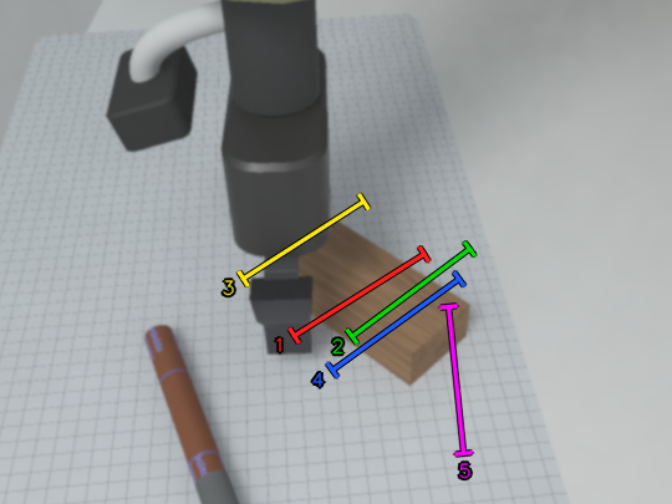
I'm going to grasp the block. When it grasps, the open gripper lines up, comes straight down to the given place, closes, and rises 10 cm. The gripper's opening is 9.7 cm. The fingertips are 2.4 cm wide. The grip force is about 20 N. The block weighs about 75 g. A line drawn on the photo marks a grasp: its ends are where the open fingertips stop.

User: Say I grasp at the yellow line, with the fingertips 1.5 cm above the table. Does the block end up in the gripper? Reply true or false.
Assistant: false
